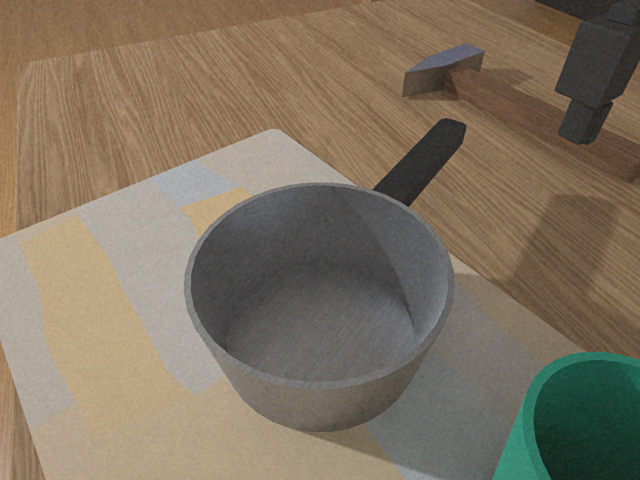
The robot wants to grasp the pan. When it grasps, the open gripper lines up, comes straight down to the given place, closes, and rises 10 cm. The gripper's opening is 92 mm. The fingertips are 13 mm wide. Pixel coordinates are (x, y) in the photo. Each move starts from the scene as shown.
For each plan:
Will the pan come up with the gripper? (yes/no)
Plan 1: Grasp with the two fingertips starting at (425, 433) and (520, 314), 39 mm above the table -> no
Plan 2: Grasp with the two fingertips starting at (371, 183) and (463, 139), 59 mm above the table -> no
